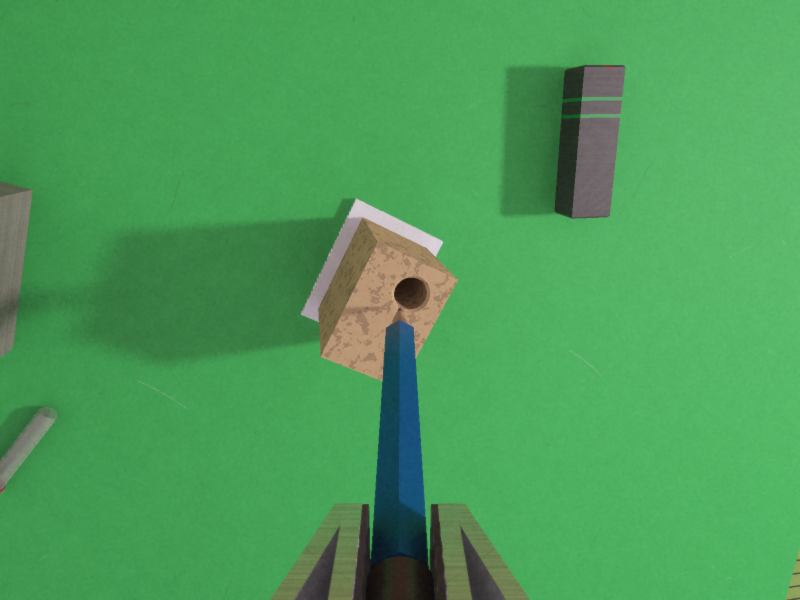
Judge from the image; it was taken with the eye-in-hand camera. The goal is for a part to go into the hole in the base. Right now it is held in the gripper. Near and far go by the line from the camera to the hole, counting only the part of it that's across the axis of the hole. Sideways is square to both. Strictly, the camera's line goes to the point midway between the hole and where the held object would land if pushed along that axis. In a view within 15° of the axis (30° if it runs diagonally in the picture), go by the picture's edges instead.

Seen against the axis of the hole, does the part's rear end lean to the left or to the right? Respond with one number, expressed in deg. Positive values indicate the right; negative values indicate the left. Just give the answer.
-9
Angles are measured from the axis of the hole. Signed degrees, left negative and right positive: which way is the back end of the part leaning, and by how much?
-9°
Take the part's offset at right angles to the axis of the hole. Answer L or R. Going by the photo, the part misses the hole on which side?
L
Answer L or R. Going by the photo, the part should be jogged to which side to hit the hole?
R
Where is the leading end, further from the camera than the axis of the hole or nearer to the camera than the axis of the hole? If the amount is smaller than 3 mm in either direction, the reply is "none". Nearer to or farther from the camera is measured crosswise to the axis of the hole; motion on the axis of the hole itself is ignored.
none
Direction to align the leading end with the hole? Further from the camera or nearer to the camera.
Nearer
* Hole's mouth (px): x=411, y=294
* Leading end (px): x=400, y=308
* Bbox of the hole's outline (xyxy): [394, 278, 427, 310]
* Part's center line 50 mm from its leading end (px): x=400, y=370
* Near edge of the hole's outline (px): x=403, y=280
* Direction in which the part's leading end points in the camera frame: [0.00, -0.33, 0.94]
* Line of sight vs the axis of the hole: 20°
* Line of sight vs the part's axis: 20°
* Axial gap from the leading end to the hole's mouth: 4 mm
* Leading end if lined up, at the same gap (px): x=412, y=297
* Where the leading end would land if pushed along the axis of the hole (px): x=398, y=305
